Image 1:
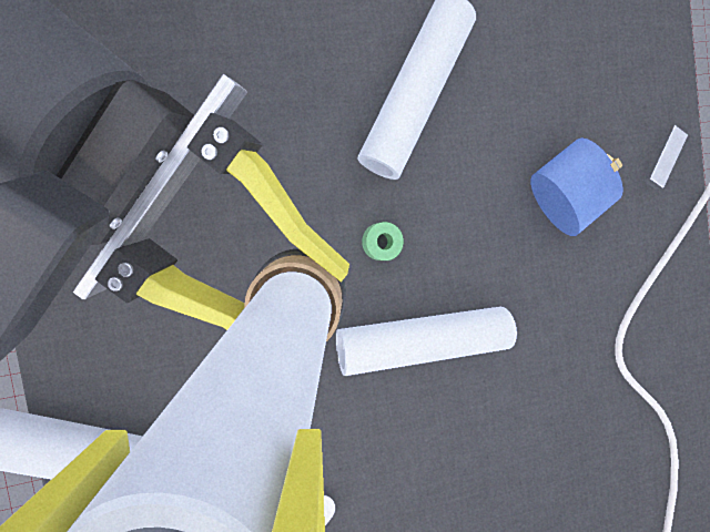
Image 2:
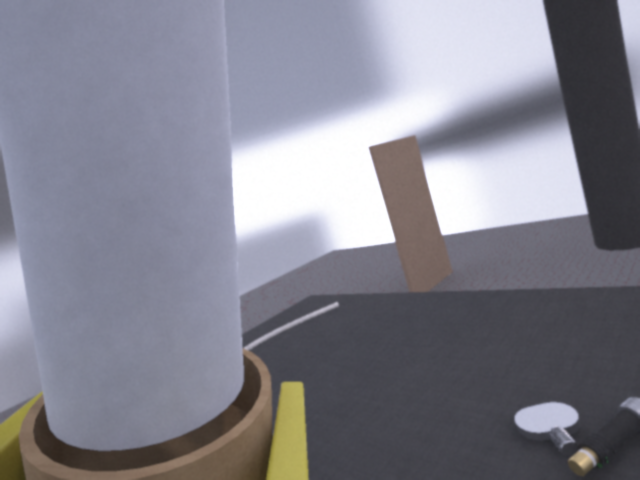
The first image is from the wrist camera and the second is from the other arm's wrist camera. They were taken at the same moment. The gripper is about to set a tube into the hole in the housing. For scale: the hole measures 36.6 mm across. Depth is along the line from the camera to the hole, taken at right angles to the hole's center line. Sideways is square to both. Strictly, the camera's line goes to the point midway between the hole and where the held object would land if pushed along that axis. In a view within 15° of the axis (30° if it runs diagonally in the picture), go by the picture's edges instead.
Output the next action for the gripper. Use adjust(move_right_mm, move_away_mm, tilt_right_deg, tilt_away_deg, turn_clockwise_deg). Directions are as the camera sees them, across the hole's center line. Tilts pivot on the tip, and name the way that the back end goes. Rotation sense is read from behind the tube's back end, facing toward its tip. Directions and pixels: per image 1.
adjust(-0.3, 0.7, -1, 0, 0)
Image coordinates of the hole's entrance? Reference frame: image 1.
[292, 309]
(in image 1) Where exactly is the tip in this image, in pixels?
[293, 308]
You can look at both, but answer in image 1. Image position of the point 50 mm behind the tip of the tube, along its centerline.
[269, 360]
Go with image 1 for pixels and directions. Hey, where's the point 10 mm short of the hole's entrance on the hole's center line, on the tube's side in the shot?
[288, 317]
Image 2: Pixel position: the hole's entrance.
[158, 391]
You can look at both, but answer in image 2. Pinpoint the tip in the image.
[154, 386]
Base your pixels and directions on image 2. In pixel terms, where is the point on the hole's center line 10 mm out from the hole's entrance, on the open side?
[153, 339]
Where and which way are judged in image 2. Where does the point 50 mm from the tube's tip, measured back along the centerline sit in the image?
[122, 90]
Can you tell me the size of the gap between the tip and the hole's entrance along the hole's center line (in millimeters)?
0.8 mm
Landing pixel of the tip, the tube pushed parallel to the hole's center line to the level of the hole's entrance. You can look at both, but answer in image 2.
[154, 390]
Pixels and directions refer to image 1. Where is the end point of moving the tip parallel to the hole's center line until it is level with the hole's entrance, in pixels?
[293, 308]
